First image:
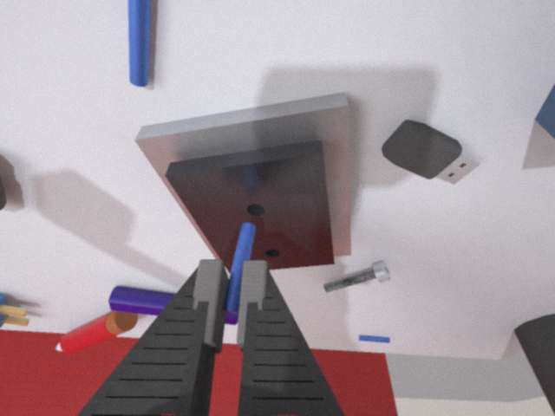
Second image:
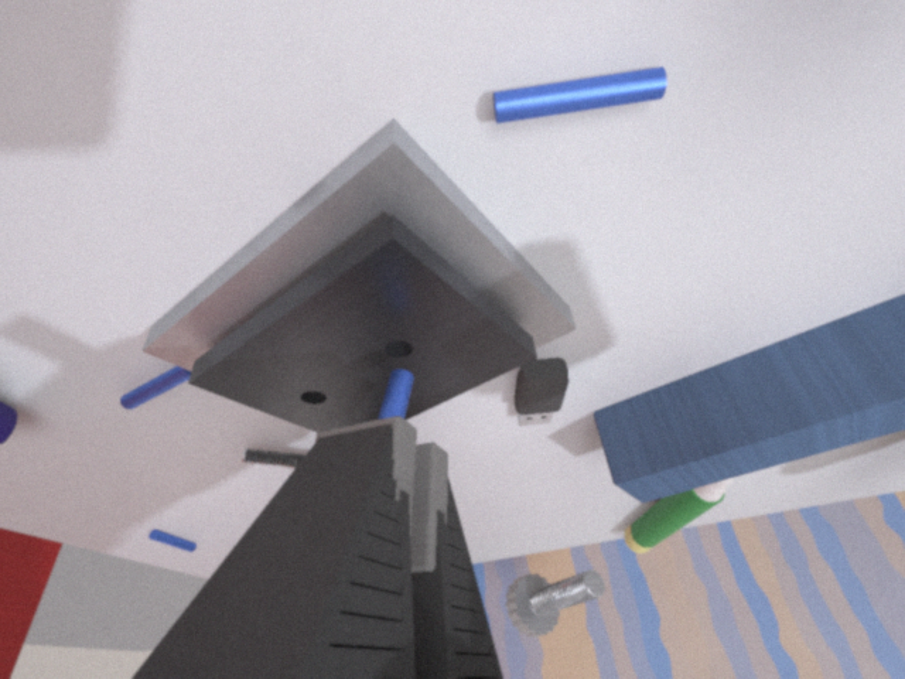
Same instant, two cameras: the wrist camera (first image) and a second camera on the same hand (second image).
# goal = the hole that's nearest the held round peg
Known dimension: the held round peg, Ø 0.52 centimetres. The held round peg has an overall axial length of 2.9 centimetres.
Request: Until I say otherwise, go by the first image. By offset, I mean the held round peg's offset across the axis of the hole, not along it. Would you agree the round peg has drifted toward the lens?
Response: Yes

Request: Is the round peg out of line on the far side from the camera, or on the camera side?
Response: On the camera side, 1.6 mm.

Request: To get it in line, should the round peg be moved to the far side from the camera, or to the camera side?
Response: To the far side from the camera, 1.6 mm.

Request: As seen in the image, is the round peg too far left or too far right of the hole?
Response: Too far left

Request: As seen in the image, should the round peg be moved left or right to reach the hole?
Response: Right

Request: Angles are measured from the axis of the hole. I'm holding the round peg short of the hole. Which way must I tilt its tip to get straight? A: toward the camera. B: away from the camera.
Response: B

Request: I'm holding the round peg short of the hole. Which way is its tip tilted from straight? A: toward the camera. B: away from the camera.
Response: A

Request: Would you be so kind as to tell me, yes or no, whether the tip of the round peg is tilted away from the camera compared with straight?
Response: No

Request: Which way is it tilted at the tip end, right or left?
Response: right
